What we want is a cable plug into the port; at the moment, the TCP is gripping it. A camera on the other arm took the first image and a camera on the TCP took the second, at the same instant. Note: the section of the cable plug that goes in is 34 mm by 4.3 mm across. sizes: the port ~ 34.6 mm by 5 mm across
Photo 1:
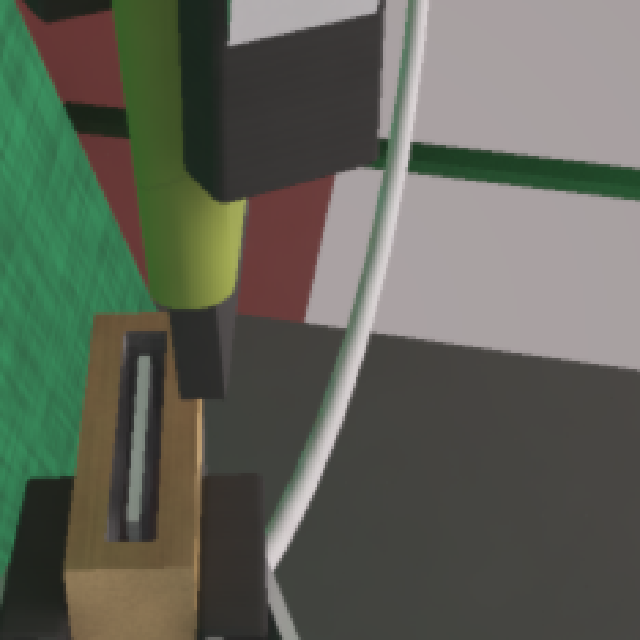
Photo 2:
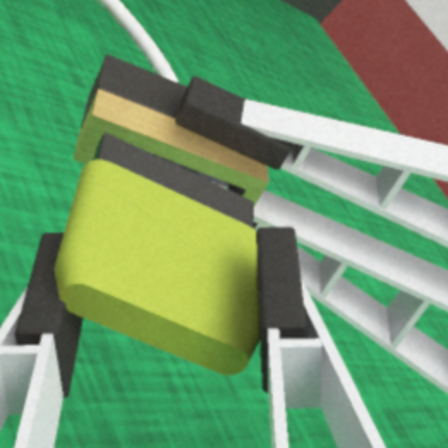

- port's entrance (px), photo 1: (138, 427)
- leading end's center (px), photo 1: (217, 298)
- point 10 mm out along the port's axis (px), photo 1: (133, 352)
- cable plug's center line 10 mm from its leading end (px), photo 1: (208, 213)
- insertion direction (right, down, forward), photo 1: [0.01, 0.80, 0.60]
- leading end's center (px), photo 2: (176, 174)
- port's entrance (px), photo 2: (171, 171)
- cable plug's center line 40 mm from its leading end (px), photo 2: (158, 310)
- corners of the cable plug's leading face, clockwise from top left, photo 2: (105, 131), (254, 200), (243, 215), (96, 147)
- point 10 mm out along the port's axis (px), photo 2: (169, 196)
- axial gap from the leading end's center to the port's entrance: 15.2 mm
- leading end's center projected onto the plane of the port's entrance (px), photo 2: (178, 137)
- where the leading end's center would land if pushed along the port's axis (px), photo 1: (220, 413)

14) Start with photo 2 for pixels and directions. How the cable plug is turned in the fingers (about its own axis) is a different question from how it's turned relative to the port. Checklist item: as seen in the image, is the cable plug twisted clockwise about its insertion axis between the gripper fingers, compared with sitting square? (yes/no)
Yes

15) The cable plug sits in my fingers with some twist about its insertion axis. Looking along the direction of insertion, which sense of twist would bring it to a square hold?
Counterclockwise

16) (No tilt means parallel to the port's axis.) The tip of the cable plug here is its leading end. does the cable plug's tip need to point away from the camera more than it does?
yes

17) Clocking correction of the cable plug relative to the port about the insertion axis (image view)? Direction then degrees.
CCW 4 deg

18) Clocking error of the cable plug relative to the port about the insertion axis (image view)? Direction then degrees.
CW 4 deg

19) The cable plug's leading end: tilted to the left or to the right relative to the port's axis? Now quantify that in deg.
right, 2 deg

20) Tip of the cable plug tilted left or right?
Right

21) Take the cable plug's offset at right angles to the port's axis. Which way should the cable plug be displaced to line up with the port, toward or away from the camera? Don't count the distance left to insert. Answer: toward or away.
away

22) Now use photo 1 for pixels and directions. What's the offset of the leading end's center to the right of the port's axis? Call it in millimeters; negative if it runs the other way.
8.8

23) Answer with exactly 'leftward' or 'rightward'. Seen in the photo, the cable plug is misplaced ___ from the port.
rightward

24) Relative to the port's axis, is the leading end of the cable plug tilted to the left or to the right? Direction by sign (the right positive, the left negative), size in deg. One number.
3

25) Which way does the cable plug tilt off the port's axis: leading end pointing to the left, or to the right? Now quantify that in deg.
right, 3 deg

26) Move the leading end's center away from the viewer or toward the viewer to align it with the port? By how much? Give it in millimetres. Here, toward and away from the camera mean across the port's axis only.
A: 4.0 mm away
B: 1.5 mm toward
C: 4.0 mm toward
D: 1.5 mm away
B

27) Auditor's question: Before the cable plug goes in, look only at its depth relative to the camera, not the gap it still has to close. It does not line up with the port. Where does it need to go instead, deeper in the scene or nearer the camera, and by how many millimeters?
Nearer the camera, 1.5 mm
